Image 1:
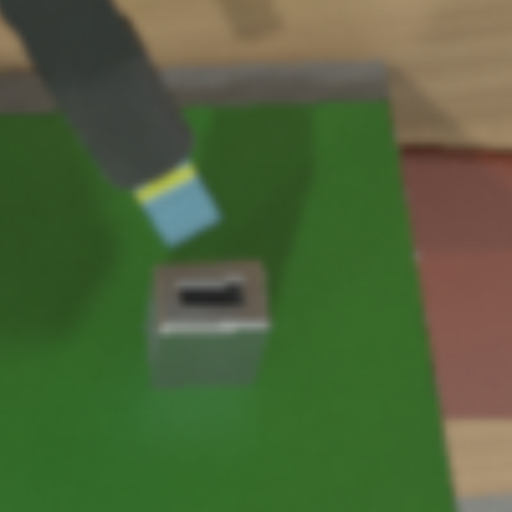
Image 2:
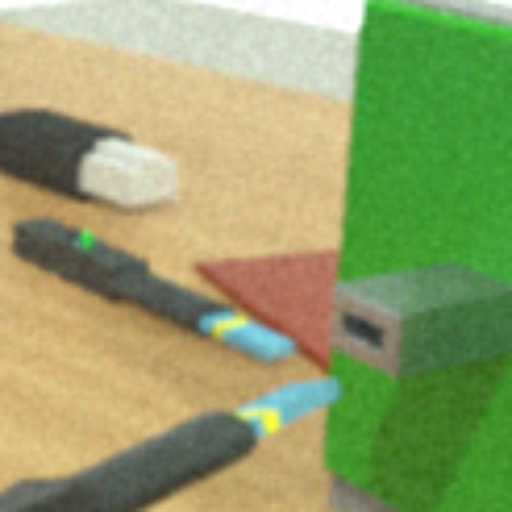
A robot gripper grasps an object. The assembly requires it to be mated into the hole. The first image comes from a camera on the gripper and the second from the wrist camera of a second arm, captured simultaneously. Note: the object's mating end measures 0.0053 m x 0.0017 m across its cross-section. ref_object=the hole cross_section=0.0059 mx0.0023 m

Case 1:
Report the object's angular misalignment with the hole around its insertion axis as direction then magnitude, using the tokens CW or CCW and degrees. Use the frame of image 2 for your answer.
CCW 20
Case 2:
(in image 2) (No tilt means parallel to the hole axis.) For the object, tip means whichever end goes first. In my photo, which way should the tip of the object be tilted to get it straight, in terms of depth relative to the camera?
Toward the camera
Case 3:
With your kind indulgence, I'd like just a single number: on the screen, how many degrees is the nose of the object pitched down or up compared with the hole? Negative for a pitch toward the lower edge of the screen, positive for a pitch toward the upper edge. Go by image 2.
+8°
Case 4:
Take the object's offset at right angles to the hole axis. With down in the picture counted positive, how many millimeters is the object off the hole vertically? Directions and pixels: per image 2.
5 mm
